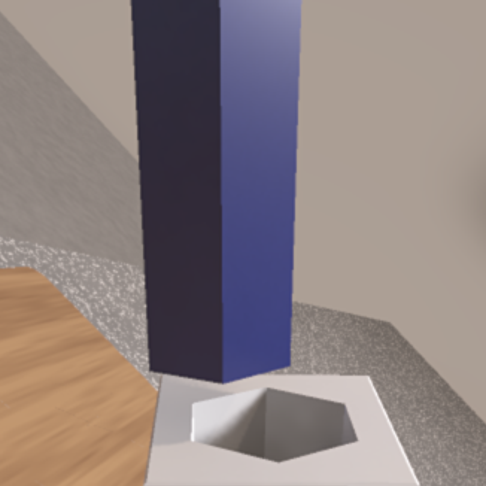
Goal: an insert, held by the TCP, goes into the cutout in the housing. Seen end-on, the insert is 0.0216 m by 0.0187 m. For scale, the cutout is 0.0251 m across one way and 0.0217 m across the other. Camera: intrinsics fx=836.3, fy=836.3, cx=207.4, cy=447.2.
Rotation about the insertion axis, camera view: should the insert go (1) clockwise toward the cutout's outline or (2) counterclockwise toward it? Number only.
1
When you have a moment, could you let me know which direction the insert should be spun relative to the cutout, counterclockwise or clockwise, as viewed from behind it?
Clockwise
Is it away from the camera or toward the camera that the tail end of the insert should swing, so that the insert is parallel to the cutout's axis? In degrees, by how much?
Away, 0.7°
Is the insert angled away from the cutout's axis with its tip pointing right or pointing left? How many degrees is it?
Right, 0.9°
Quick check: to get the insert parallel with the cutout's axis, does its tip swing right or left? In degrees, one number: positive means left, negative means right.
0.9
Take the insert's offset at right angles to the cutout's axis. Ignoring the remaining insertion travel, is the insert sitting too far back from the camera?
Yes.
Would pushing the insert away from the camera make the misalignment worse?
Yes
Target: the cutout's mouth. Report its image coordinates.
(271, 421)
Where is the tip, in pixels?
(217, 354)
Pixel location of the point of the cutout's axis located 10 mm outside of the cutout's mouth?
(274, 351)
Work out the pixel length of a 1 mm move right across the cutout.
7.3
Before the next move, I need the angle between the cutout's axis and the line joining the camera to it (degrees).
66.0°
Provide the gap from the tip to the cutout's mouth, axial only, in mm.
8 mm
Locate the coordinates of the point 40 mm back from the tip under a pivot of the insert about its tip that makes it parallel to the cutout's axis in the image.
(219, 30)
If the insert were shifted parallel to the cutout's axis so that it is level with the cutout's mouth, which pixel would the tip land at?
(216, 407)
